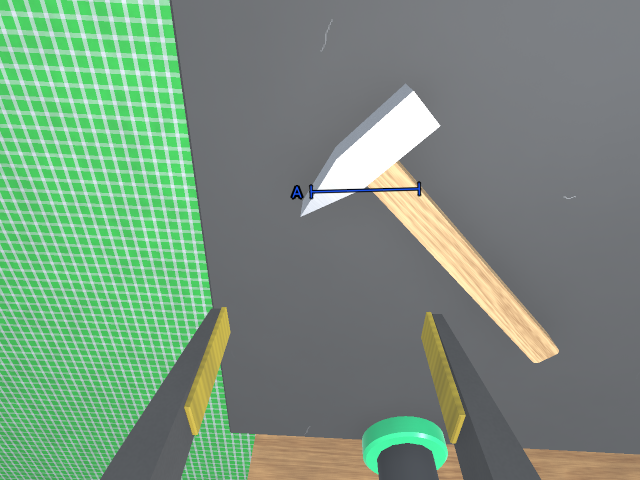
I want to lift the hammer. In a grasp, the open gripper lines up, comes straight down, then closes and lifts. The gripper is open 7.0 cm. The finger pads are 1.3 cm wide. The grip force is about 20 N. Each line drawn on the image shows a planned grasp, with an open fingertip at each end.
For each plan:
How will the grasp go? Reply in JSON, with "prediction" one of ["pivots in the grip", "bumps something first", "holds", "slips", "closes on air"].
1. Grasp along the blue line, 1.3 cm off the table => {"prediction": "bumps something first"}
